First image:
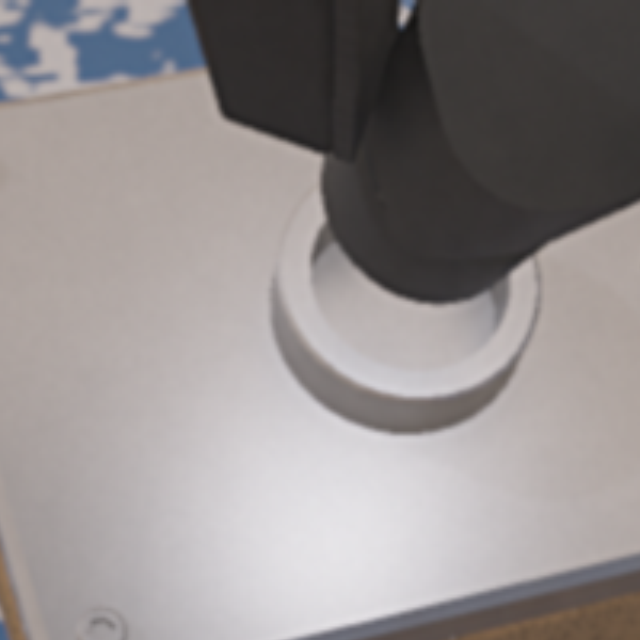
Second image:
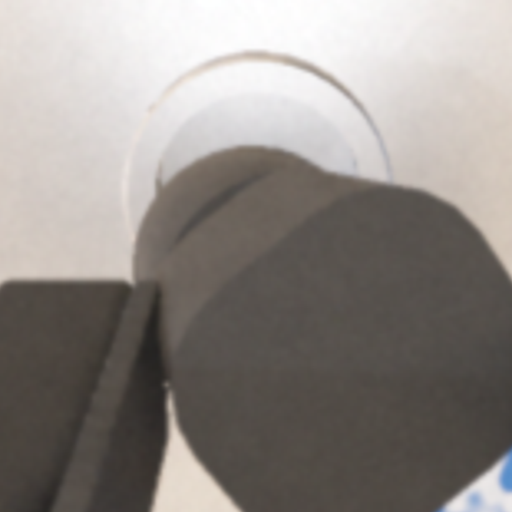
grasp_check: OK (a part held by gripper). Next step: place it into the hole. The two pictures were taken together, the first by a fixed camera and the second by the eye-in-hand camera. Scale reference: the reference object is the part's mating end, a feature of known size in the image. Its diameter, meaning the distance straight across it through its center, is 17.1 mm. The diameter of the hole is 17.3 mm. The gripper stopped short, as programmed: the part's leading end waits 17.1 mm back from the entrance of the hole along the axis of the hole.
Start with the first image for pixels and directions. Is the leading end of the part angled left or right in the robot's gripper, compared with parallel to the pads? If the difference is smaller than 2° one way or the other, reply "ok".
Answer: left
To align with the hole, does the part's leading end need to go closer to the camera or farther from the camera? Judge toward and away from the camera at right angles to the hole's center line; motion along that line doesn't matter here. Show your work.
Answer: Leading end at [421, 201], hole at [411, 276]
Gap along the axis ≈ 17.1 mm
Pushed straight in, it lands at [394, 290]
Its miss has a component of 18.6 px closer to the camera
Scale that way ≈ 10.71 px/mm
Offset = 18.6 / 10.71 = 1.7 mm
Answer: farther
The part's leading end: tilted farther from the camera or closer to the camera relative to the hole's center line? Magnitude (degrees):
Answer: farther, 3°
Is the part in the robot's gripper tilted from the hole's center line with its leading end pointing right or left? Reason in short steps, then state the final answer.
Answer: Leading end at [421, 201]
20 mm back along its center line: [518, 112]
If it were straight, that would be at [460, 75]
The difference has a component of 66.4 px right
At about 14.4 px/mm, that's 66.4 / 14.4 = 4.6 mm
Its back end leans asin(4.6 / 20) = 13° that way, so its leading end points left
Answer: left
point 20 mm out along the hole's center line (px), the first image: [445, 170]
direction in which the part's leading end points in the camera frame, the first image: [-0.45, 0.10, 0.89]
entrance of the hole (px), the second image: [258, 197]
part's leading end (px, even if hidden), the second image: [247, 261]
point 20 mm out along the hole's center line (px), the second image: [259, 244]
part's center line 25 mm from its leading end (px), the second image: [347, 363]
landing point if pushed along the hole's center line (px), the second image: [248, 218]
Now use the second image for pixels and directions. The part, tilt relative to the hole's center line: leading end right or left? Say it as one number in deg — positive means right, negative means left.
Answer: -13
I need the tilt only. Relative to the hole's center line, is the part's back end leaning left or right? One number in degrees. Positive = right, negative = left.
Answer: 13
